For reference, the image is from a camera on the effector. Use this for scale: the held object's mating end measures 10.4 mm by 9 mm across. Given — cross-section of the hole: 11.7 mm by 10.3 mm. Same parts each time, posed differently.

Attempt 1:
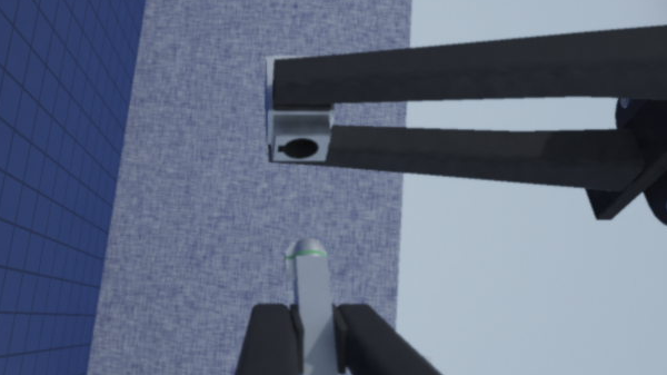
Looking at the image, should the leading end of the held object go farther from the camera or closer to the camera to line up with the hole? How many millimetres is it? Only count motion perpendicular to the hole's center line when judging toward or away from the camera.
0.0 mm
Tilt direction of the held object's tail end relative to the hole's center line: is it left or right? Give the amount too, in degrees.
0°
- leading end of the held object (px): [307, 243]
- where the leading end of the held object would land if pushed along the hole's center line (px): [300, 148]

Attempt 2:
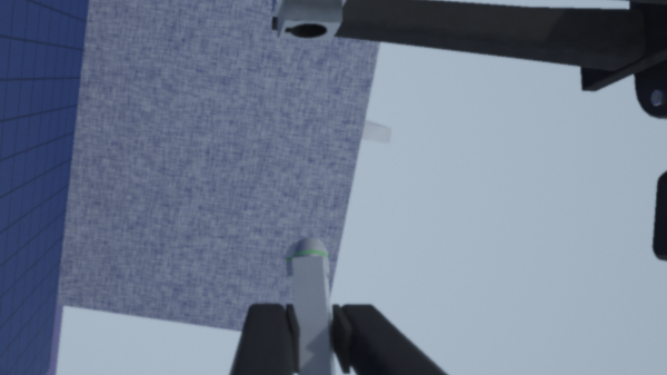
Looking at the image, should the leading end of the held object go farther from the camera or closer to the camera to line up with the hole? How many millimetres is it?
farther, 2.1 mm
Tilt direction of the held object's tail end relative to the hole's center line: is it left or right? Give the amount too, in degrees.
right, 4°
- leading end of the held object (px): [309, 242]
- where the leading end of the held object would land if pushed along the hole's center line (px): [310, 27]

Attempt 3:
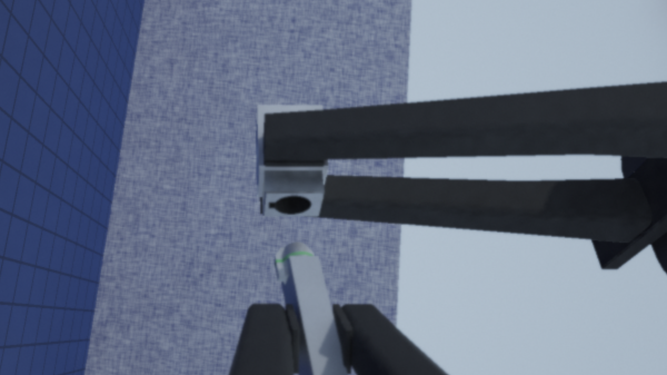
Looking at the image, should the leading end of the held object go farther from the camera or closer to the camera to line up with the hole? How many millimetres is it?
closer, 1.6 mm
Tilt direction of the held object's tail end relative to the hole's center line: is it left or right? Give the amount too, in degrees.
right, 7°
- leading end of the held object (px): [294, 248]
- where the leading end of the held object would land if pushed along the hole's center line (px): [292, 208]

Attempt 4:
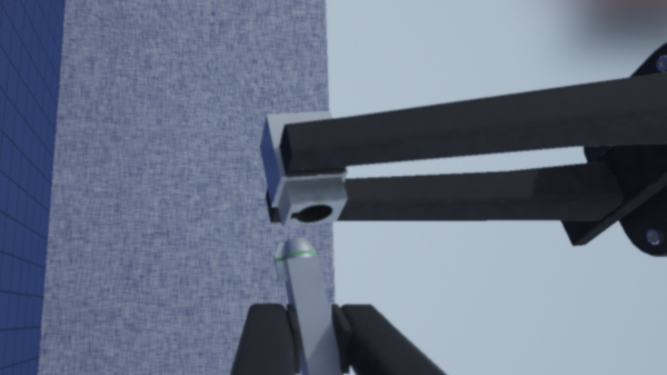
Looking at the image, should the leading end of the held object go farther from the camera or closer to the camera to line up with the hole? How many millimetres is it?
farther, 6.1 mm
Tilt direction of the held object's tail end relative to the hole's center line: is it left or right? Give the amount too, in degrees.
left, 1°
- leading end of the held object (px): [295, 242]
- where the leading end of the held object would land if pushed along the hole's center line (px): [288, 209]

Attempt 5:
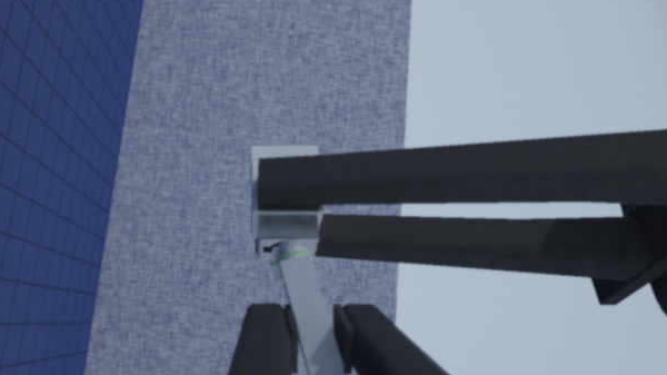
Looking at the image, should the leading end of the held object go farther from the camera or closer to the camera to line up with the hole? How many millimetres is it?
farther, 6.3 mm
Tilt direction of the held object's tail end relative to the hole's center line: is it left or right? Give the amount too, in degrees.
right, 12°
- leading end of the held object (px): [289, 245]
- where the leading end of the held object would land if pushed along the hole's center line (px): [288, 238]

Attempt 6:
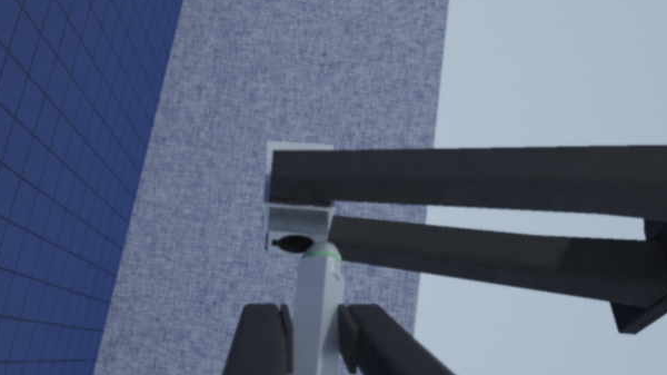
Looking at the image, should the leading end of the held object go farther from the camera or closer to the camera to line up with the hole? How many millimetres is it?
farther, 2.2 mm
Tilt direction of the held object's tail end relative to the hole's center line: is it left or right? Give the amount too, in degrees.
left, 5°
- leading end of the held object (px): [324, 247]
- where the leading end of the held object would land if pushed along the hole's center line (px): [324, 240]
